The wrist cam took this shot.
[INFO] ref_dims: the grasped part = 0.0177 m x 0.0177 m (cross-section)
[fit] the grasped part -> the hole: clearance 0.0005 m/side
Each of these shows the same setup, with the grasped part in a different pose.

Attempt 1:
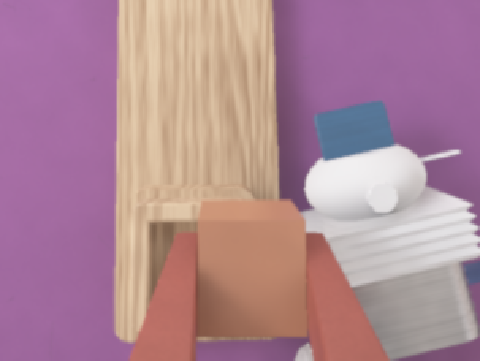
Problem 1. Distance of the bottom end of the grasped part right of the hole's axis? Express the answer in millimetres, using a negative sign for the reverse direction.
+11.6
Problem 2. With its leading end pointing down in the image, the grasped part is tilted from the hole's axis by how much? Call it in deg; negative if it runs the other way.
0
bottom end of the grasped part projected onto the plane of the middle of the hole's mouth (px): (242, 228)

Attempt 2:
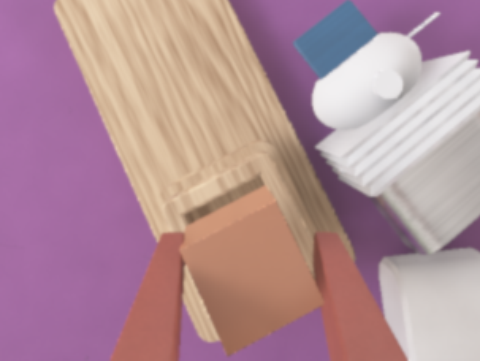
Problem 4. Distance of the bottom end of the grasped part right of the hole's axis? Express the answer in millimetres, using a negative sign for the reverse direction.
+0.4
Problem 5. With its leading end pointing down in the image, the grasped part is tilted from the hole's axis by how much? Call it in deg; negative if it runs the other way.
0
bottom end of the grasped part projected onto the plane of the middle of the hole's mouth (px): (243, 236)

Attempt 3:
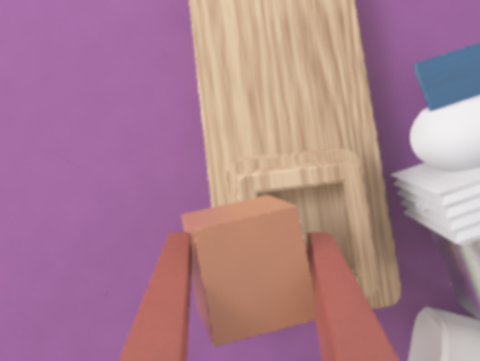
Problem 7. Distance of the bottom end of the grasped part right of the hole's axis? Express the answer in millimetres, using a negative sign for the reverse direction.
-15.5
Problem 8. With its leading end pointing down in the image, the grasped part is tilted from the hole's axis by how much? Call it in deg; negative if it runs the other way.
+3
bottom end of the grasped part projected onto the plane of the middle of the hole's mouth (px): (232, 242)

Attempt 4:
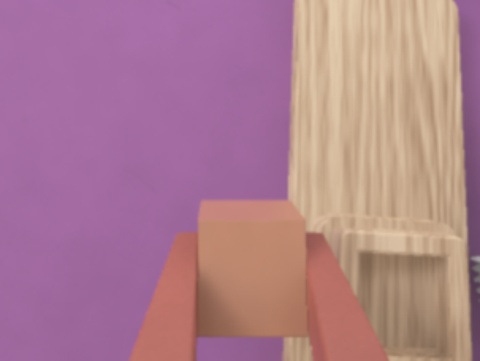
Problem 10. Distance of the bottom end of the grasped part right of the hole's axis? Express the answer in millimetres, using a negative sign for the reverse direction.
-32.3
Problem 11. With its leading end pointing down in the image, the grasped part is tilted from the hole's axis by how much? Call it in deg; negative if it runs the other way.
-4
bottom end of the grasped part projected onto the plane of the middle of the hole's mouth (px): (244, 245)

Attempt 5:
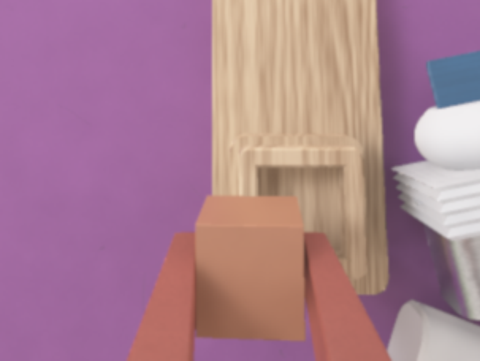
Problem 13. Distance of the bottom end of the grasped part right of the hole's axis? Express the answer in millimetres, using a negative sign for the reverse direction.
-11.0
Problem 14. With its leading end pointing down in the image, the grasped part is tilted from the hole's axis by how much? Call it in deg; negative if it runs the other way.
-3
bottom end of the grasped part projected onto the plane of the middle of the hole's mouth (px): (250, 231)
